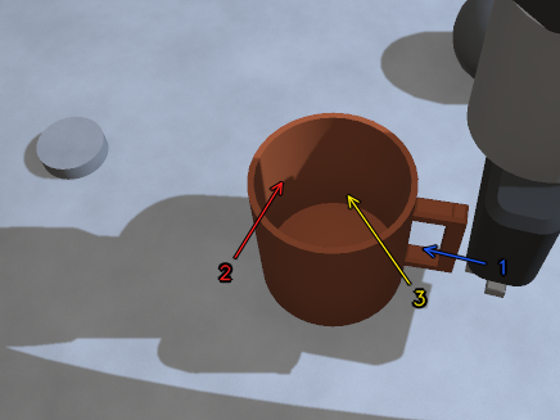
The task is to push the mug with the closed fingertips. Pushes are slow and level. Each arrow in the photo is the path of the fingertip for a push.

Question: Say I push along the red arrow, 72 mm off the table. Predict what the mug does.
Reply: It slides, and turns clockwise by about 35° (seen from above).
